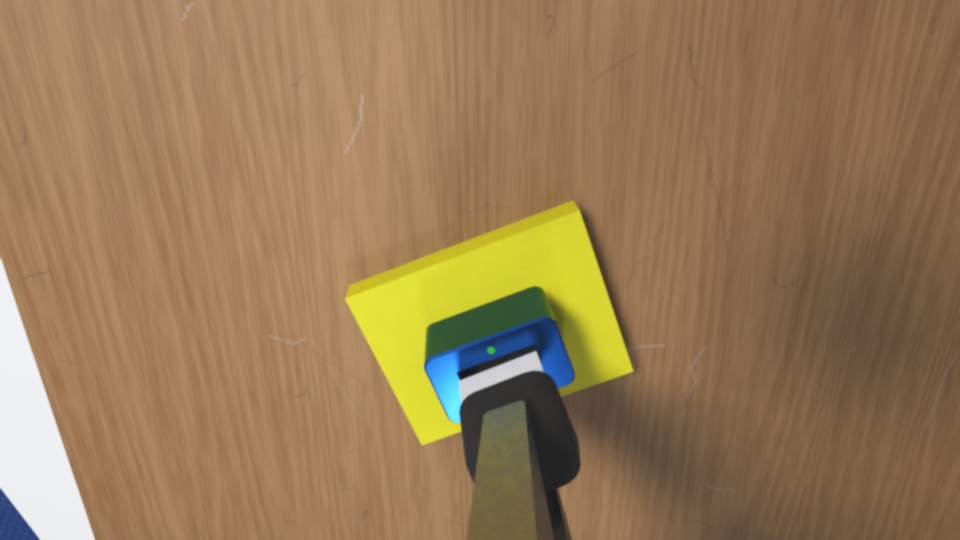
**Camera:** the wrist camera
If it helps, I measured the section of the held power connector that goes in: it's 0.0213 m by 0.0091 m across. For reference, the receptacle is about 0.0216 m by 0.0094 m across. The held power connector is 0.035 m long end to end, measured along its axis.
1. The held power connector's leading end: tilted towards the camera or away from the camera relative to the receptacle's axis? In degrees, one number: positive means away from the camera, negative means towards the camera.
-1

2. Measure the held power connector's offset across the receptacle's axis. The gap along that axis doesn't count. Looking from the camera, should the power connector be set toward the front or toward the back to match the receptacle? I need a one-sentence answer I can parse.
It should be set toward the front.

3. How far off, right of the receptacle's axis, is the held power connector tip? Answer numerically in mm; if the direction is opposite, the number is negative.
0.2

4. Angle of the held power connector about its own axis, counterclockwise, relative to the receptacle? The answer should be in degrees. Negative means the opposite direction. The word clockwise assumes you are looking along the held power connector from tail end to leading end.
0
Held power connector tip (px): (503, 379)
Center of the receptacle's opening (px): (501, 372)
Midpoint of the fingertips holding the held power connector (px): (518, 437)
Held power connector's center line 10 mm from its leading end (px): (509, 402)
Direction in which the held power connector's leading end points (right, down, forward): [-0.11, -0.39, 0.91]
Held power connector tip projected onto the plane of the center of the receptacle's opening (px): (502, 375)
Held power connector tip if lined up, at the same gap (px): (501, 376)
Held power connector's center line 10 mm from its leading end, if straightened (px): (506, 401)
